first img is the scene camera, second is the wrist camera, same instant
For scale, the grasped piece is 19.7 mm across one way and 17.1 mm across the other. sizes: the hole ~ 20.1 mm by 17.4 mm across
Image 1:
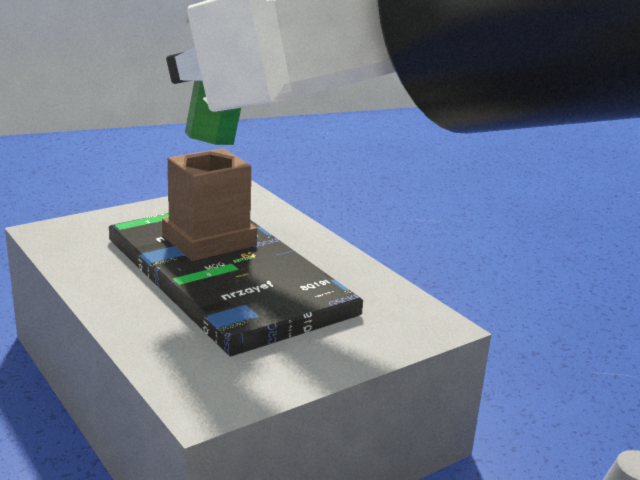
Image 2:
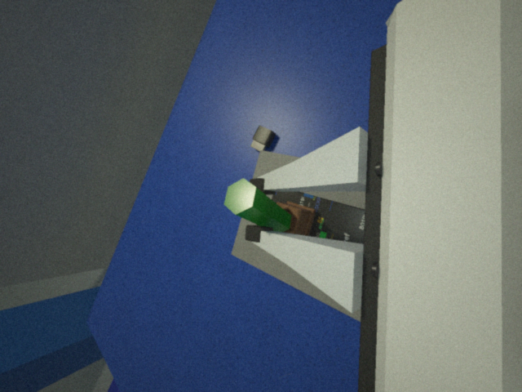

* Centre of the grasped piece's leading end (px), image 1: (209, 138)
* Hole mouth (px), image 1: (209, 161)
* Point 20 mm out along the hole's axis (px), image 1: (209, 110)
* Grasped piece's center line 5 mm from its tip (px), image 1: (211, 125)
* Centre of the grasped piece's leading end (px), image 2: (279, 221)
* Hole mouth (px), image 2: (284, 220)
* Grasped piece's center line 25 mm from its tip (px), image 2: (265, 212)
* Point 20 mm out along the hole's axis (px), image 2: (273, 221)
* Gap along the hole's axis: 9.0 mm
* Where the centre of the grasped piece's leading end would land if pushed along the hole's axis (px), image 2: (284, 220)
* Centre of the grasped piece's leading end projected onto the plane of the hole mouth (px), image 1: (209, 161)
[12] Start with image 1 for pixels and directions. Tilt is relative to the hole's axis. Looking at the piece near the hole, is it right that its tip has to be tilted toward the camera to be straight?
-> No
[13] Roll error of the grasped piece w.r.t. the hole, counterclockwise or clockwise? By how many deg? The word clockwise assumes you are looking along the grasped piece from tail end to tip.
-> Counterclockwise, 13°
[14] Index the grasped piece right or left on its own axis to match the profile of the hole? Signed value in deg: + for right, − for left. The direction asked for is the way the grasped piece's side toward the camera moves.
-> -13
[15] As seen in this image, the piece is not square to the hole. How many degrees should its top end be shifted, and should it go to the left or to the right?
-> 11 degrees, to the left
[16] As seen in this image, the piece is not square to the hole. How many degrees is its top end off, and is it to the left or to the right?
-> 11 degrees, to the right
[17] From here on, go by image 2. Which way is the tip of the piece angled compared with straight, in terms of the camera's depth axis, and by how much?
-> Away from the camera, 3°
